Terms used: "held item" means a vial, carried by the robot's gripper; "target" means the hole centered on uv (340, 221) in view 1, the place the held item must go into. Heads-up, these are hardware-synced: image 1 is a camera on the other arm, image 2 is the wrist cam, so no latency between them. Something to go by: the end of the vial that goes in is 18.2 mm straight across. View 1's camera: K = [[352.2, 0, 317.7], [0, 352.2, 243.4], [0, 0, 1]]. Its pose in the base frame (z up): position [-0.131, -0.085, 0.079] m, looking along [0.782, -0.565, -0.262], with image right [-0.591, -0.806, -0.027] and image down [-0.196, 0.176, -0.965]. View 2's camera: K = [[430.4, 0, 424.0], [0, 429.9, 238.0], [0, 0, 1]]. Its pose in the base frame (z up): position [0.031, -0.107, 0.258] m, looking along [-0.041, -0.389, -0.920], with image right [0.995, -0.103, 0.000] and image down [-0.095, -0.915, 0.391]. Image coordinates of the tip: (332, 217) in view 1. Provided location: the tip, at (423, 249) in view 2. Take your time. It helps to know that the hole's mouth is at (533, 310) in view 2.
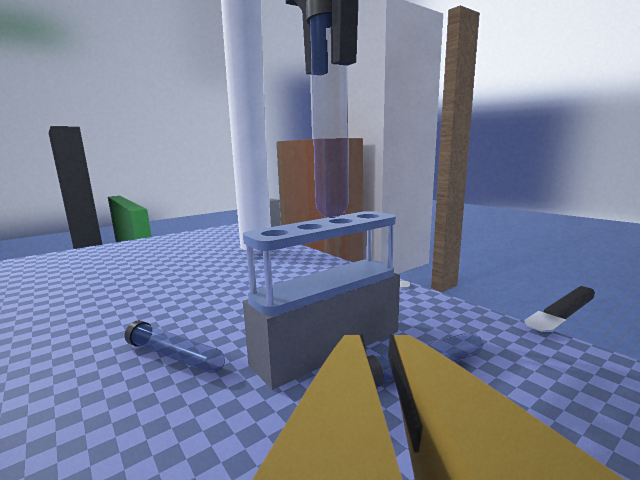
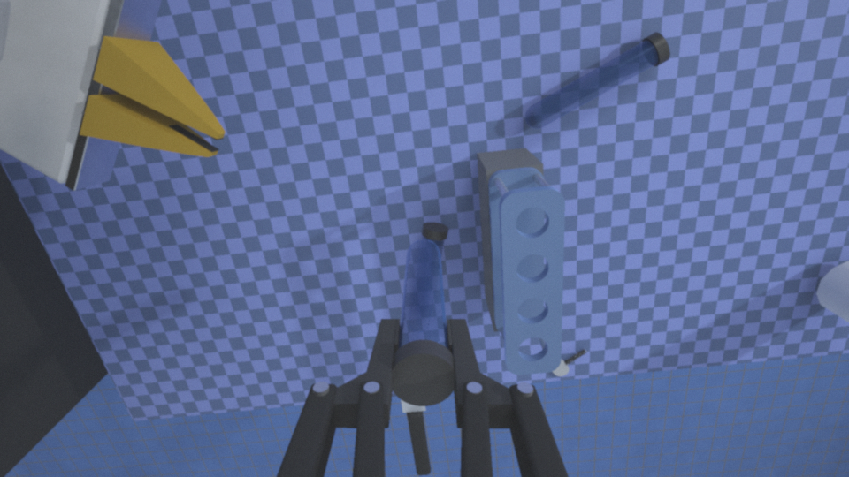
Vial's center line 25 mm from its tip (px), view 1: (331, 171)
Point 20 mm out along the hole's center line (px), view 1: (340, 196)
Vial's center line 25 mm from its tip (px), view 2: (423, 270)
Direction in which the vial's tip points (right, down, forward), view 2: [0.00, -0.39, 0.92]
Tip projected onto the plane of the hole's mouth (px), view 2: (423, 235)
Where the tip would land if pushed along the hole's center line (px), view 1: (332, 251)
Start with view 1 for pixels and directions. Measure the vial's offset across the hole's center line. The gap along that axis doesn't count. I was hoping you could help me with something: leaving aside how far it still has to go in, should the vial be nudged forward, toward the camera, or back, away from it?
back
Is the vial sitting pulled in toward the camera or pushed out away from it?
Pulled in toward the camera, 88 mm.
